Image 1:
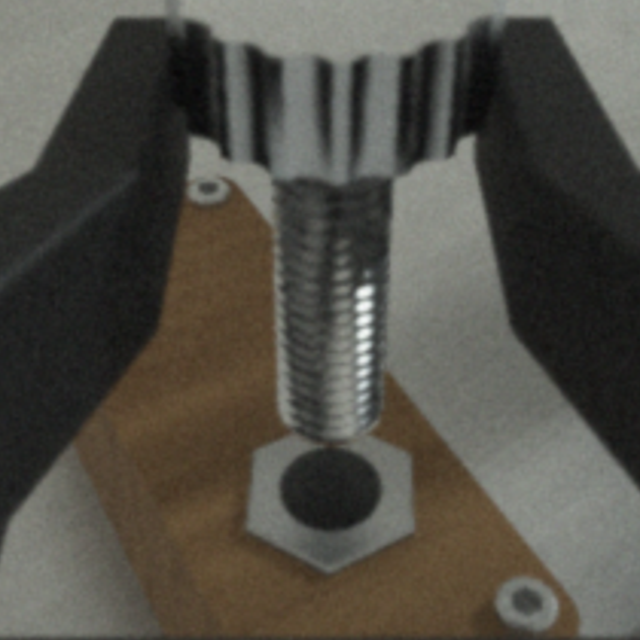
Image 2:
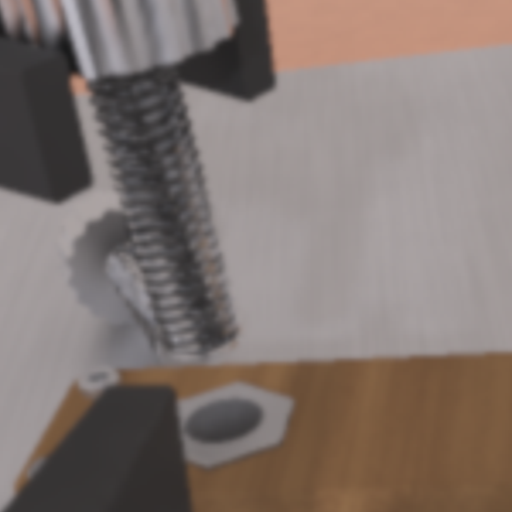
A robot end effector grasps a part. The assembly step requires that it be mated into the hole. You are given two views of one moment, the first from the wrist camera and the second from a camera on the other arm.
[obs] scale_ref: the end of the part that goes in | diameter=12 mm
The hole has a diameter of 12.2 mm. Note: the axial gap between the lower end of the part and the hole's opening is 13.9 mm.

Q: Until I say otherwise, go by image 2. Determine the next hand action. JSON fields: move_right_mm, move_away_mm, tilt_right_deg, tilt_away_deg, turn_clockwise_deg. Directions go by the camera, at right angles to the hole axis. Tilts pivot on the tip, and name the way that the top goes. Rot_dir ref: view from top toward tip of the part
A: {"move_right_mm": -0.1, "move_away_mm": 0.0, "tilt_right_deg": 1, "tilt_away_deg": 0, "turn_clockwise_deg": 0}
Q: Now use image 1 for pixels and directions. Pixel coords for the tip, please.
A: (330, 406)
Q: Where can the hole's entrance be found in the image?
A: (330, 487)
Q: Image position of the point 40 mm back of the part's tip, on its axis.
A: (333, 110)
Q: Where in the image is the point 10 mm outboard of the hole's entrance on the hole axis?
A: (330, 430)
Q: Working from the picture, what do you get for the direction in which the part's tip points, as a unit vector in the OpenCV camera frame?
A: [0.00, 0.81, 0.59]
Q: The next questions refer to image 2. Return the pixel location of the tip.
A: (203, 340)
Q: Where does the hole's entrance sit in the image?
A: (224, 420)
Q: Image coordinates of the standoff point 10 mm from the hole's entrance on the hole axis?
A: (209, 364)
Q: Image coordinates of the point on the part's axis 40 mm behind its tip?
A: (127, 61)
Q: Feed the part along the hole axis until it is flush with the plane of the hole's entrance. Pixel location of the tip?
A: (224, 420)
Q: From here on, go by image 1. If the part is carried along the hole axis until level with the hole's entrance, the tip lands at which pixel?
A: (330, 487)
